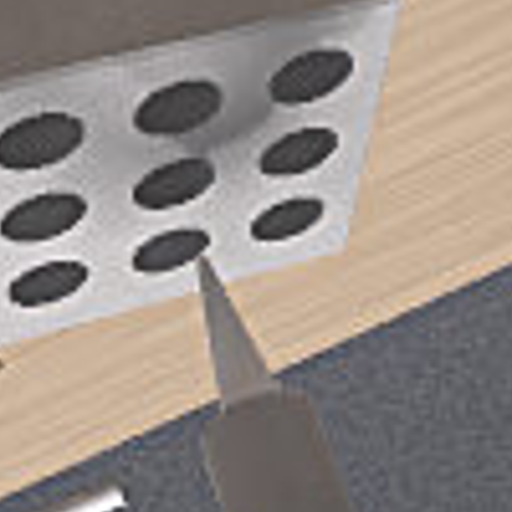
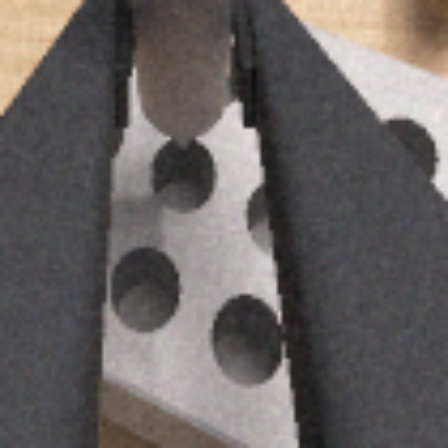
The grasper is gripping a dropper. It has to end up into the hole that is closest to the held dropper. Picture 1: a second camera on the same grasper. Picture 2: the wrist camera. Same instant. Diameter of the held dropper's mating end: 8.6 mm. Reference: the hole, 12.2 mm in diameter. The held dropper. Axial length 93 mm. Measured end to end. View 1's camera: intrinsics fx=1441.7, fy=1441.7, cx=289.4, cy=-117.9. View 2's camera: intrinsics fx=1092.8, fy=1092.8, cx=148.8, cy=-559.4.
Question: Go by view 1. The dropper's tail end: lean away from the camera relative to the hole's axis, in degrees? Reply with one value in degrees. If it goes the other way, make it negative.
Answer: 0
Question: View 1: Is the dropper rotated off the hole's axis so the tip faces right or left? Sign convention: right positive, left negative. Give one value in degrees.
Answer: 0
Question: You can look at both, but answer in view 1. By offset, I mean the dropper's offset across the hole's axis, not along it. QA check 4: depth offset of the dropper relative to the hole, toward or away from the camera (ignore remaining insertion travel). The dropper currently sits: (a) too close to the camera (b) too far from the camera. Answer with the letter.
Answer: b
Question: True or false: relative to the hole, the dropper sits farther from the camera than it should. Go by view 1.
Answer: True
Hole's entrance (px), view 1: (174, 184)
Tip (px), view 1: (201, 259)
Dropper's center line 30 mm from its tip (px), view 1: (274, 470)
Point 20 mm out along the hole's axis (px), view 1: (217, 311)
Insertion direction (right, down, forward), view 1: [-0.33, -0.70, 0.63]
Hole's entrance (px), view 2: (183, 173)
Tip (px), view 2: (183, 142)
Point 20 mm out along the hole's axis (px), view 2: (183, 133)
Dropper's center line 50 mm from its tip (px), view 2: (182, 16)
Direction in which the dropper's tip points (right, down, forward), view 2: [0.02, 0.78, 0.62]
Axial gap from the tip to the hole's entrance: 11.5 mm
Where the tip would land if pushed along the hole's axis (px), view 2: (183, 166)
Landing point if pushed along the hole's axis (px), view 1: (177, 188)
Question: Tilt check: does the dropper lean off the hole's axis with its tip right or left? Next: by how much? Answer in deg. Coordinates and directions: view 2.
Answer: 0 degrees
